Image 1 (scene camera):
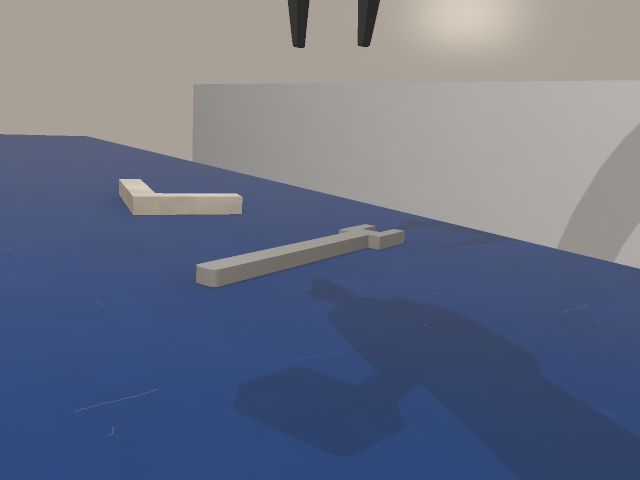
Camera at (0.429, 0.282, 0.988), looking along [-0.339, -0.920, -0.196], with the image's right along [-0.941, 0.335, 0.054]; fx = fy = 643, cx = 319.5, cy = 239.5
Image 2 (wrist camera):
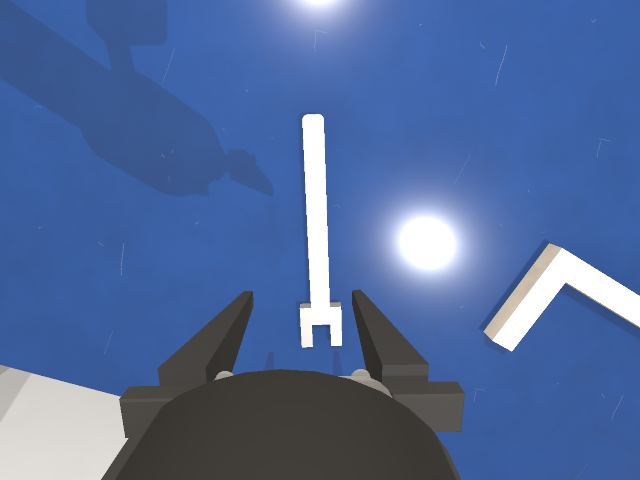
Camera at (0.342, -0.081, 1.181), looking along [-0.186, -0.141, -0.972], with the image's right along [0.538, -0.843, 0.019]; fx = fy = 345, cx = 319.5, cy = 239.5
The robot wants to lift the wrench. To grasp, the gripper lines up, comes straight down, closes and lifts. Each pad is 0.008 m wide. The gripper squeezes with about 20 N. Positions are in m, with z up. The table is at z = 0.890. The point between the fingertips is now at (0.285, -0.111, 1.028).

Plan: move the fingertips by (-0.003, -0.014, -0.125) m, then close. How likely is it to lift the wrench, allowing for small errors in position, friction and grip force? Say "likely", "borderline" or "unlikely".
unlikely

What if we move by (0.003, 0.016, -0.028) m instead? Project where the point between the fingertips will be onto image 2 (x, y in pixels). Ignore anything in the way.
(282, 257)

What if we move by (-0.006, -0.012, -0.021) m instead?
(316, 301)
